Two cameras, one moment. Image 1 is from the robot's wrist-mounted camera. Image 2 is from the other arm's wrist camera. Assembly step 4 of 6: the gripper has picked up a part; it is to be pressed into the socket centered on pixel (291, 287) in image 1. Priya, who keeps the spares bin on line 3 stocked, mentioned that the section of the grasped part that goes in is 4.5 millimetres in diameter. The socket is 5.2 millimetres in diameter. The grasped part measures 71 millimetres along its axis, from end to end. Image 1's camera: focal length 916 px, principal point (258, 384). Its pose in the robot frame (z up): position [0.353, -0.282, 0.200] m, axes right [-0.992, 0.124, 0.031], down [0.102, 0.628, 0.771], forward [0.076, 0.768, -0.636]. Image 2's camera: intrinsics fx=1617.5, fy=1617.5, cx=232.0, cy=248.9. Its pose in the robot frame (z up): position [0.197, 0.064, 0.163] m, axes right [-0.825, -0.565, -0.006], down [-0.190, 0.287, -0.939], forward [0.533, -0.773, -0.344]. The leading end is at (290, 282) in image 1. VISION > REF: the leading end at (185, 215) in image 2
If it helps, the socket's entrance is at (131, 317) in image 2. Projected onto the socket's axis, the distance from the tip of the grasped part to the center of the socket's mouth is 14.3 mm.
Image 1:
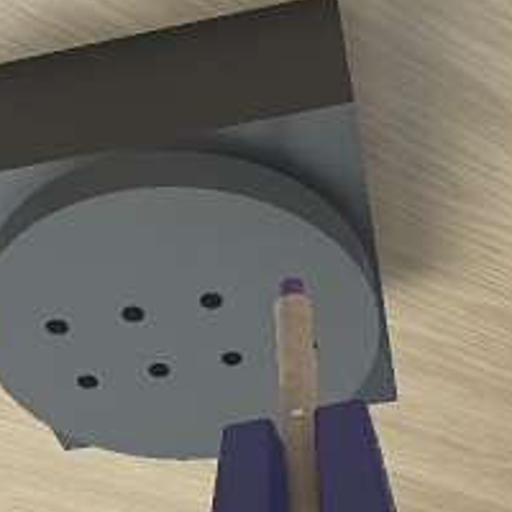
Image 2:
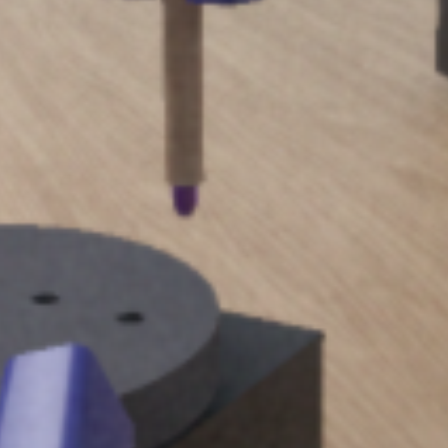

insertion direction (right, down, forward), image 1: [-0.03, -0.77, 0.64]
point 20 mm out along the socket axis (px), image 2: (128, 208)
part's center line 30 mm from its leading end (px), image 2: (182, 50)
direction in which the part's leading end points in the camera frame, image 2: [0.01, 0.94, 0.34]
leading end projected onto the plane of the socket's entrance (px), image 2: (186, 290)
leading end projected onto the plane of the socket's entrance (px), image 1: (287, 234)
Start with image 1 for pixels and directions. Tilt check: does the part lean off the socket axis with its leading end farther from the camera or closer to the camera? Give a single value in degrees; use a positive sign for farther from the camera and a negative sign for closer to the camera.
0
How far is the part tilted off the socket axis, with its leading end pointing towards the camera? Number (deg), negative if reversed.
0
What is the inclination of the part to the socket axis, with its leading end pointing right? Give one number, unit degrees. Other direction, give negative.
0
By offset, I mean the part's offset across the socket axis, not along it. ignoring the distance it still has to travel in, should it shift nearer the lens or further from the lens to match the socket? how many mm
further from the lens, 15.5 mm
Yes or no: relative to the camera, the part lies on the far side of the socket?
No
